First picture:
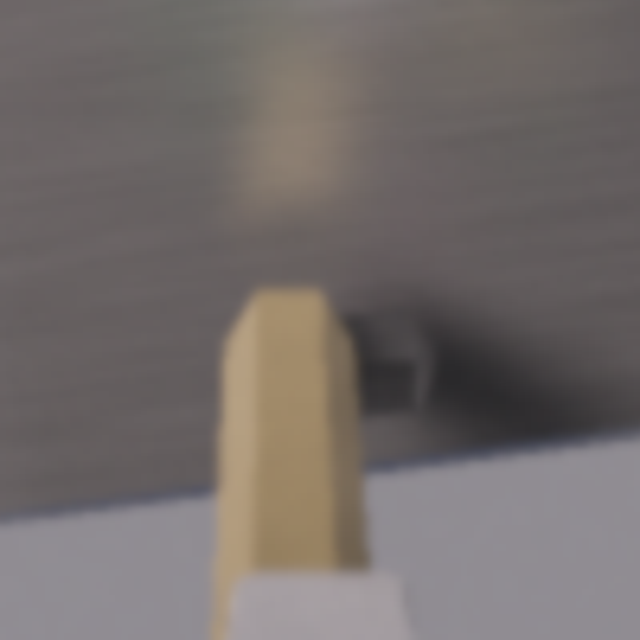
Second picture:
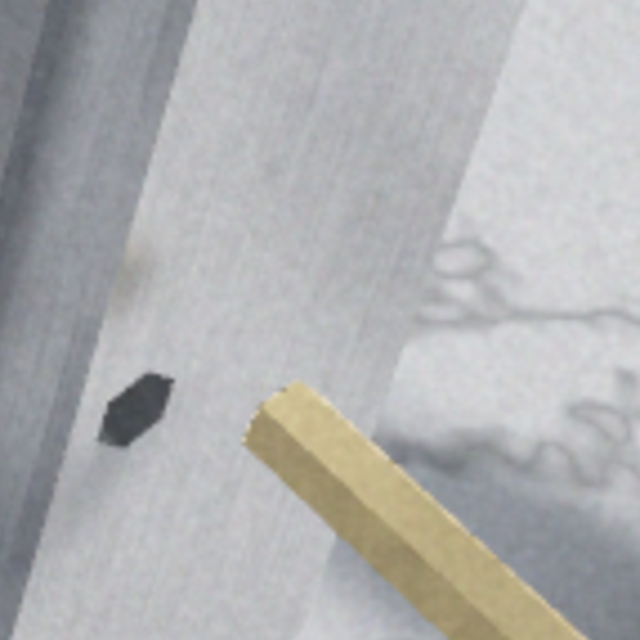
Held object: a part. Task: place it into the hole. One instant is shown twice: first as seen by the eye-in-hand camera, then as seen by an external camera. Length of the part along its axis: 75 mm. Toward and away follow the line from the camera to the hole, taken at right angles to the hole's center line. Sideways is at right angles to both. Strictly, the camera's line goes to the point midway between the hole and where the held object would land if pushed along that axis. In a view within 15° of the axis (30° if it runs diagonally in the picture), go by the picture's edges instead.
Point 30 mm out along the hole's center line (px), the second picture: [361, 616]
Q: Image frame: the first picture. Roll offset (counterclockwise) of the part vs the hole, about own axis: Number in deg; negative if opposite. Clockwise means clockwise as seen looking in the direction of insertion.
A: -9
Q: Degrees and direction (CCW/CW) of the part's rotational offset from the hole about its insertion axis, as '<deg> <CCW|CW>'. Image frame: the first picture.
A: 9 CW
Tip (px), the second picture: [276, 414]
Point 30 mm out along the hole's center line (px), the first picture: [378, 538]
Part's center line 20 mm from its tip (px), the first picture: [291, 455]
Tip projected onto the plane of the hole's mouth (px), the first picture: [293, 291]
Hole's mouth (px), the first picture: [376, 364]
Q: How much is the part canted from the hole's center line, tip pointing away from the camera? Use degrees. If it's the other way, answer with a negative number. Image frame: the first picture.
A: 0
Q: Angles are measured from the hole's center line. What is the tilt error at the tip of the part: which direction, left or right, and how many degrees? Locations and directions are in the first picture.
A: Left, 2°
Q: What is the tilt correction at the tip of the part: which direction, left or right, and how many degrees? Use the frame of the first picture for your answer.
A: Right, 2°
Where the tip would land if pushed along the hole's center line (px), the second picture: [201, 348]
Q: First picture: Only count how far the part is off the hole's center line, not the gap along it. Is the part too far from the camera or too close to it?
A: Too close to the camera, by 6 mm.
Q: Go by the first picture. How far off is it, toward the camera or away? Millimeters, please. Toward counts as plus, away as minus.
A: +6 mm
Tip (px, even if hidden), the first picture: [289, 341]
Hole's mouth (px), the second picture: [135, 410]
